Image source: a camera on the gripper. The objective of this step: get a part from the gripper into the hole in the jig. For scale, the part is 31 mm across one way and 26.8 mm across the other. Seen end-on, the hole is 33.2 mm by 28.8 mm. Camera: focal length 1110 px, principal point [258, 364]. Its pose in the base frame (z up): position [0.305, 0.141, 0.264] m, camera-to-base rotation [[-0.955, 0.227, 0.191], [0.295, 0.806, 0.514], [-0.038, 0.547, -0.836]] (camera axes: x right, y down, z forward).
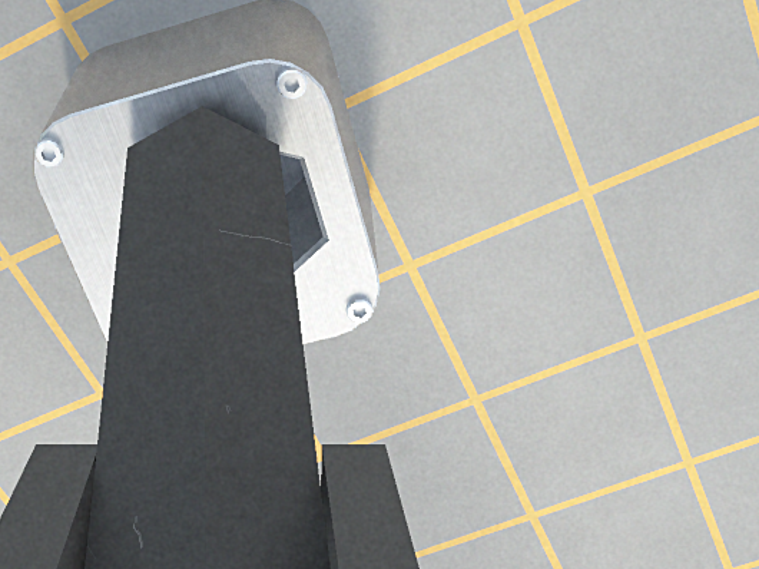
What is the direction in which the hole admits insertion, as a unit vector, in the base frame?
[0.00, 0.00, -1.00]
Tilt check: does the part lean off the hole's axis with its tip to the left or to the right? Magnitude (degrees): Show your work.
Tip at [204, 184]
50 mm back along its center line: [206, 356]
If it were straight, that would be at [177, 328]
The difference has a component of 32.9 px to the right
At about 6.89 px/mm, that's 32.9 / 6.89 = 4.8 mm
Its rear end leans asin(4.8 / 50) = 6° that way, so its tip points to the left
So: left, 6°
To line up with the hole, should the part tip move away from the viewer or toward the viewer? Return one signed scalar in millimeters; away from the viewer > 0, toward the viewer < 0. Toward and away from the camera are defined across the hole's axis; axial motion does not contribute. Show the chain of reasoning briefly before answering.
Tip at [204, 184], hole at [239, 220]
Gap along the axis ≈ 5.7 mm
Pushed straight in, it lands at [206, 172]
Its miss has a component of 42.3 px toward the viewer
Scale that way ≈ 4.87 px/mm
Offset = 42.3 / 4.87 = 8.7 mm
So: 8.7
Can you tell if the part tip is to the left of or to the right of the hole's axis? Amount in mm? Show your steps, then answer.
Tip at [204, 184], hole at [239, 220]
Gap along the axis ≈ 5.7 mm
Pushed straight in, it lands at [206, 172]
Its miss has a component of 38.9 px to the left
Scale that way ≈ 5.32 px/mm
Offset = 38.9 / 5.32 = 7.3 mm
So: left, 7.3 mm
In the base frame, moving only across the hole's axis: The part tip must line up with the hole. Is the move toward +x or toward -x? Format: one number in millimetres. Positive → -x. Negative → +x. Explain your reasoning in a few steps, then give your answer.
Move to the right ≈ 7.3 mm, along [-0.90, 0.44, 0.00]
Move away from the viewer ≈ 8.7 mm, along [0.44, 0.90, 0.00]
x: 7.3 × -0.9 + 8.7 × 0.44 = -2.7 mm
So: 2.7
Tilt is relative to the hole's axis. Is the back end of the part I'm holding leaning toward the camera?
No.
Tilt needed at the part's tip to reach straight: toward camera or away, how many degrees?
Away, 5°
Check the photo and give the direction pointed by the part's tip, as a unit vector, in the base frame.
[0.05, -0.12, -0.99]
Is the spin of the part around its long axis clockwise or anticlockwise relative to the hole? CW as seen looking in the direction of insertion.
clockwise
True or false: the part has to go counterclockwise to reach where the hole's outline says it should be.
True.
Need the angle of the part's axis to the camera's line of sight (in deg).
30°
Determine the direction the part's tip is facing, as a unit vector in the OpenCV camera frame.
[-0.04, -0.63, 0.78]
